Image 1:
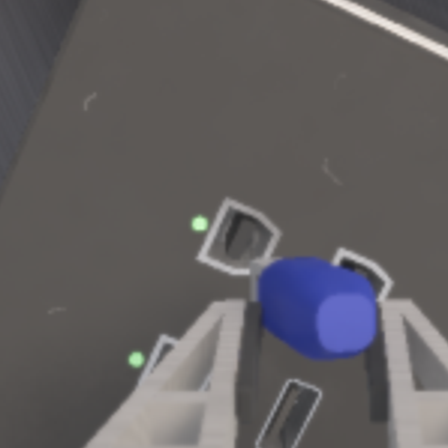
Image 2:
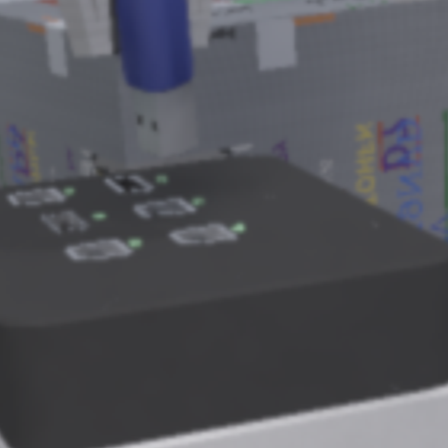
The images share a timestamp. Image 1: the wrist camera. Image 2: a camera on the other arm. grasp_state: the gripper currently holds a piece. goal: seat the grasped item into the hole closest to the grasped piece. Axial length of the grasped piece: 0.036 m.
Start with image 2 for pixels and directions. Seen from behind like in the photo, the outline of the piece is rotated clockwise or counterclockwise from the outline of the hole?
counterclockwise
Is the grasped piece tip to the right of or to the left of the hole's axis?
left
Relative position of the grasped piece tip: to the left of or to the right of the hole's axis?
left
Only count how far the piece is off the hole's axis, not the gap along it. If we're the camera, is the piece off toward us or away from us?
toward us
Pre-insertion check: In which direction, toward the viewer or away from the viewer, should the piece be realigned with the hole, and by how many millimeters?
Away from the viewer, 1.3 mm
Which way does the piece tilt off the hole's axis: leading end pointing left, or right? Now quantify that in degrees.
0°
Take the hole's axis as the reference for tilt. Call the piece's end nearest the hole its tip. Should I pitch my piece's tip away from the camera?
No.
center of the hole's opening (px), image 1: (241, 241)
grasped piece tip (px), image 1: (276, 286)
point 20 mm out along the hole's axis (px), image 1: (244, 281)
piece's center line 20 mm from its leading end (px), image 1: (311, 304)
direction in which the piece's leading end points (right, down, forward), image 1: [-0.26, -0.10, 0.96]
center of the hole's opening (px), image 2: (202, 235)
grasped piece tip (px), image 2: (166, 147)
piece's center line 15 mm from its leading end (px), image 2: (157, 61)
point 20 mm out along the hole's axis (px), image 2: (191, 117)
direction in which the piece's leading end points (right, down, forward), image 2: [0.03, 0.74, 0.67]
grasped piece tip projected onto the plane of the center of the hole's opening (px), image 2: (174, 239)
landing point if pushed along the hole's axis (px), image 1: (271, 254)
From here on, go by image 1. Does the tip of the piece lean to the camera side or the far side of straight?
It leans to the far side, by 10°.
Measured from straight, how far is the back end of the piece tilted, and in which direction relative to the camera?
10°, toward the camera
